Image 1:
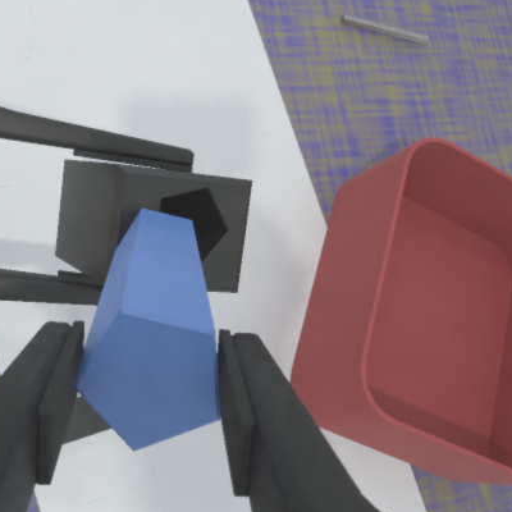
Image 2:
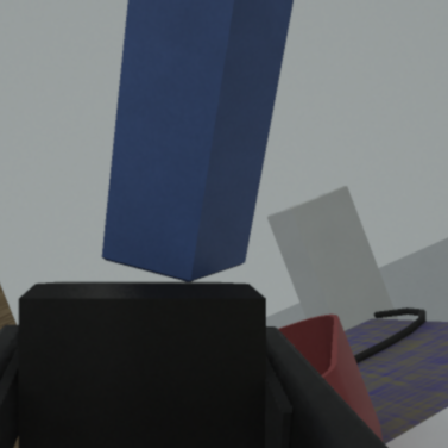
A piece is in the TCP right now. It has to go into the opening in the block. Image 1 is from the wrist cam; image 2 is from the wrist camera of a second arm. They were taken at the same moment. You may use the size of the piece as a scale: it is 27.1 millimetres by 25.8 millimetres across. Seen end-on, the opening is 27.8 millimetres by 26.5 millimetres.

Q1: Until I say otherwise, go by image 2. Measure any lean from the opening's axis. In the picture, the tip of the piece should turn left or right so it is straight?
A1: right

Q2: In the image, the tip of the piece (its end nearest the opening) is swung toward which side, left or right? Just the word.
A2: left

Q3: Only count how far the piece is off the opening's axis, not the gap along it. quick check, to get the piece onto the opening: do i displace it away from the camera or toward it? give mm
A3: away from the camera, 12.8 mm

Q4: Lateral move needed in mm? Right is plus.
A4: -7.6 mm

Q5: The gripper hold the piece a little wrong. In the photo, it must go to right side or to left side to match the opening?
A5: Left side

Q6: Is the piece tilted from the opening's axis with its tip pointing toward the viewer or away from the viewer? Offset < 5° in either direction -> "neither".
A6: away

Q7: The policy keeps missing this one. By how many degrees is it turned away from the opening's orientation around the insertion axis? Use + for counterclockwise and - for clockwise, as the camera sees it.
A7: -24.0°

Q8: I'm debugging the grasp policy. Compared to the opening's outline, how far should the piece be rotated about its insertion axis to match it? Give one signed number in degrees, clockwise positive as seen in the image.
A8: -24.0°

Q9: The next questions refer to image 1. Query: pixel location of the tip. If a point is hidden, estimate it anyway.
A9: (158, 247)

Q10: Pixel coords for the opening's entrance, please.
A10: (190, 227)

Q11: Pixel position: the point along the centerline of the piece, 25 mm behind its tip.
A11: (157, 264)

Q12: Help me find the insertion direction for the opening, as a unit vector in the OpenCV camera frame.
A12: [-0.36, -0.17, 0.92]

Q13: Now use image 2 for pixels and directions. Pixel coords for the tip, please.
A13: (168, 254)

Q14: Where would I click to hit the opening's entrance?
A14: (130, 282)

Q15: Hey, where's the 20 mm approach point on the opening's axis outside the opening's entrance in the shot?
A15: (130, 184)

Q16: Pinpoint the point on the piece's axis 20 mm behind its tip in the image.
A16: (183, 148)

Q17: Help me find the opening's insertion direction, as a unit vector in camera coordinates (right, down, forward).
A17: [0.00, 1.00, 0.01]

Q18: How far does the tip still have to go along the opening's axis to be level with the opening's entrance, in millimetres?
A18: 5.2 mm

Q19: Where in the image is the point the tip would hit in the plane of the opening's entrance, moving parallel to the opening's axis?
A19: (168, 282)

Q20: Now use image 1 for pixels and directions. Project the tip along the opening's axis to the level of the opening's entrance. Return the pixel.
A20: (152, 245)

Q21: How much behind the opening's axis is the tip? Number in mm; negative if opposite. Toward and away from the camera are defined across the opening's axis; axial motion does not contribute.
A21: -11.4

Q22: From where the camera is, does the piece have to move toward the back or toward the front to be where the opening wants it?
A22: back

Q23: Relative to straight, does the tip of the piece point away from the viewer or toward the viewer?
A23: away
